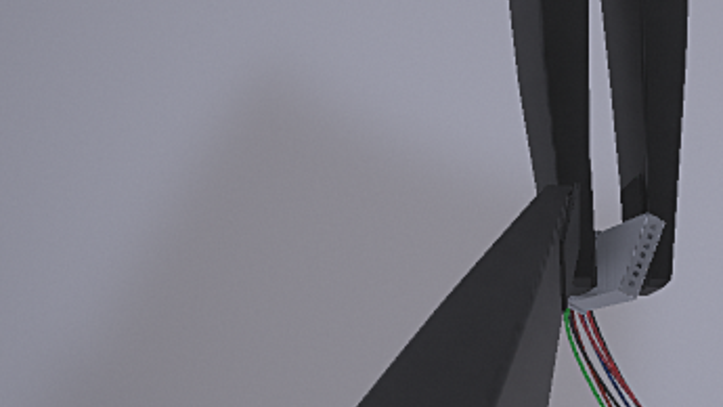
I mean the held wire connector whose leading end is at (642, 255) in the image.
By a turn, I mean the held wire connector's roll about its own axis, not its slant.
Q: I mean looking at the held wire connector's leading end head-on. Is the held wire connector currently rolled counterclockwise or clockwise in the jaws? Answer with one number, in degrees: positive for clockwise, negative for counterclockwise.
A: 26
